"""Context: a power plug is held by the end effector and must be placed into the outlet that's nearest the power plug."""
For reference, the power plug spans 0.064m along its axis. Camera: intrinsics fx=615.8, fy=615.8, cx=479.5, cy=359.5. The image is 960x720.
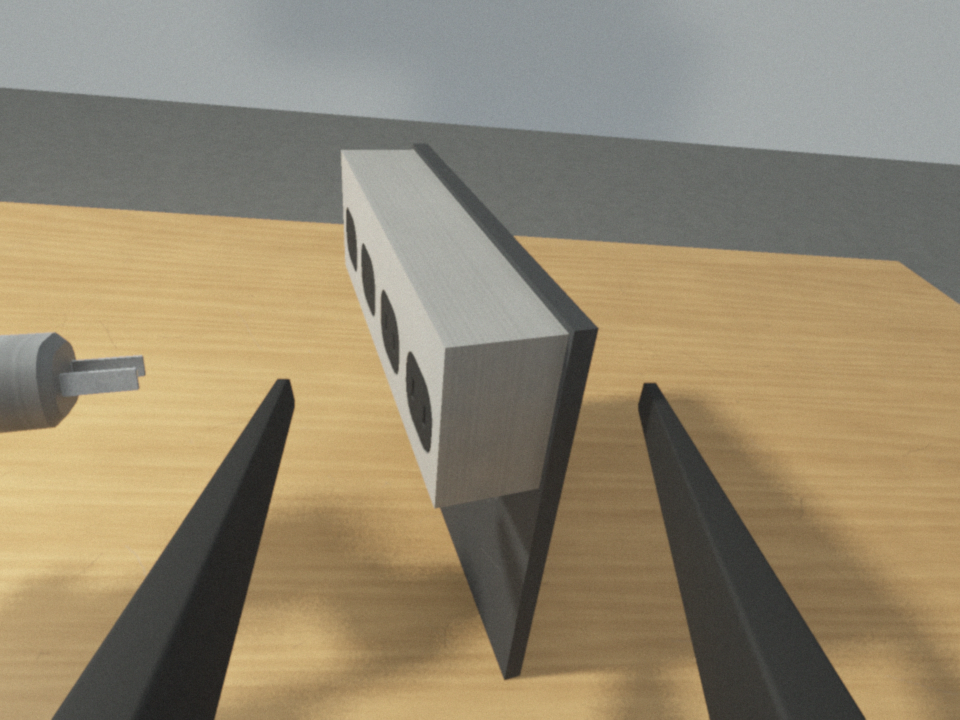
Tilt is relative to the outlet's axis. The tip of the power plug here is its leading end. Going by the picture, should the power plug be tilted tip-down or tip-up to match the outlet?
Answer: tip-up

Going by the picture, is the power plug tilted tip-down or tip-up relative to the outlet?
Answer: tip-down

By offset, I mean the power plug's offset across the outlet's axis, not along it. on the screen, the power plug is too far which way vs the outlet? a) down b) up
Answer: a

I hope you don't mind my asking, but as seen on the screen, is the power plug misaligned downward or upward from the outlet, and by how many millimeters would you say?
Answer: Downward, 4.4 mm

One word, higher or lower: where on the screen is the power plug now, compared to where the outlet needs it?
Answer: lower
